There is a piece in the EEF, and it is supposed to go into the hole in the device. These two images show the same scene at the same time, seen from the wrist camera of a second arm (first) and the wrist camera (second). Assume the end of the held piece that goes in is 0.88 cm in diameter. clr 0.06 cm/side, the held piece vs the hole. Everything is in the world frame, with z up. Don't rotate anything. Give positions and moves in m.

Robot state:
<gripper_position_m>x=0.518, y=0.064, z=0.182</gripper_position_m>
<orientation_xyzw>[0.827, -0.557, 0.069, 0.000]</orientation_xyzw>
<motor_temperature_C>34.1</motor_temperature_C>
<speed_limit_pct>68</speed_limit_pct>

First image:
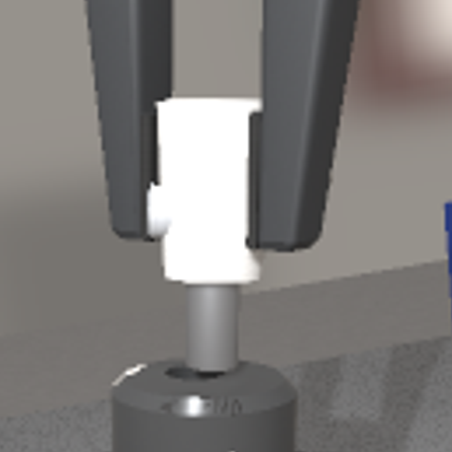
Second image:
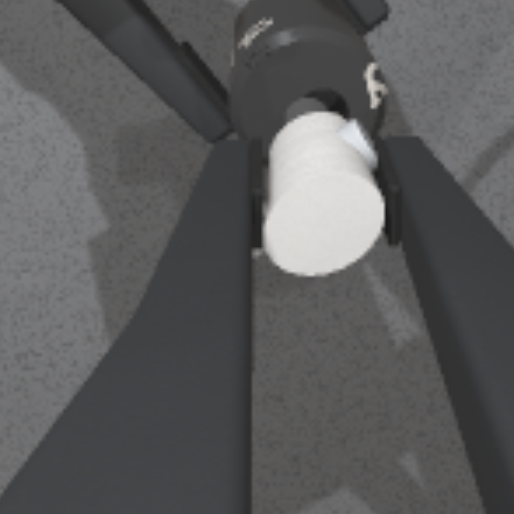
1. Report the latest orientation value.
[0.827, -0.557, 0.069, 0.000]
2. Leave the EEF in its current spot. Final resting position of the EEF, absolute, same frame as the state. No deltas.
x=0.518, y=0.064, z=0.182
